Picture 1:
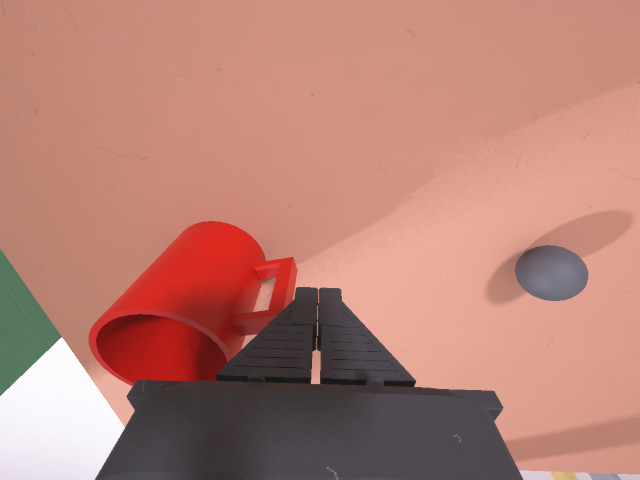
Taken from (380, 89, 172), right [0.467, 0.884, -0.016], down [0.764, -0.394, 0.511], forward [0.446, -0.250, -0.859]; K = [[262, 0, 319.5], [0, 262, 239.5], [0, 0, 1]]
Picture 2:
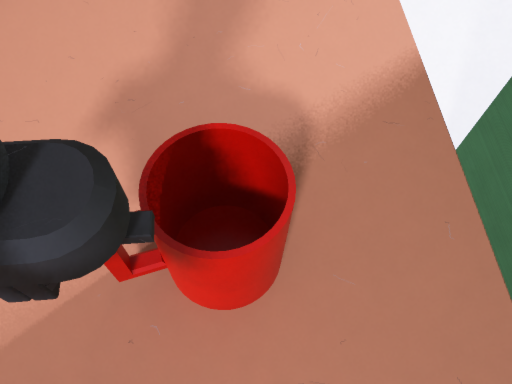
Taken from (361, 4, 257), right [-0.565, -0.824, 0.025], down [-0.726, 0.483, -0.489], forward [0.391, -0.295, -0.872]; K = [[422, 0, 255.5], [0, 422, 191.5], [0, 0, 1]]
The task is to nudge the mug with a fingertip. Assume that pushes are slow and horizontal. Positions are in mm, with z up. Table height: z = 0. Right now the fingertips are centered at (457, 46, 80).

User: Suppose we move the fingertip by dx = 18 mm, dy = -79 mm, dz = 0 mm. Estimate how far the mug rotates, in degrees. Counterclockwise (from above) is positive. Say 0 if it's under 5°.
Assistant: -37

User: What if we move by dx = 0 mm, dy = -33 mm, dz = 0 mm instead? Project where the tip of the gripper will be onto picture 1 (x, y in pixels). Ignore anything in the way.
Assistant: (261, 322)

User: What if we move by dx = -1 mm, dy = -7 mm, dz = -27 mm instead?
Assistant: (307, 269)

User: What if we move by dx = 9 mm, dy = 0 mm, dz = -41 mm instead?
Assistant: (326, 263)

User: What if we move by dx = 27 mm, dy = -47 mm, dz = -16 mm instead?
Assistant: (271, 337)
